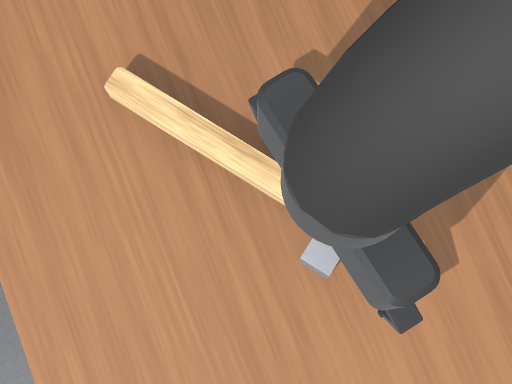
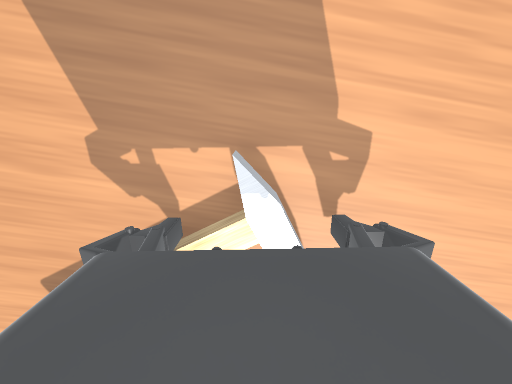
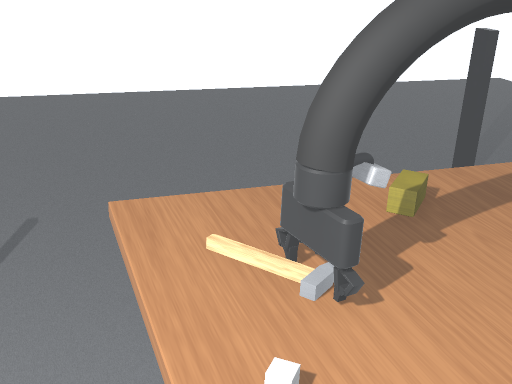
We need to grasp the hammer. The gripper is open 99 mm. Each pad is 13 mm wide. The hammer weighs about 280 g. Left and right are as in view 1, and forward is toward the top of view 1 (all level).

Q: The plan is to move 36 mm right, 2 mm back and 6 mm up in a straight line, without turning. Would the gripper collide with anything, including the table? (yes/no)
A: no
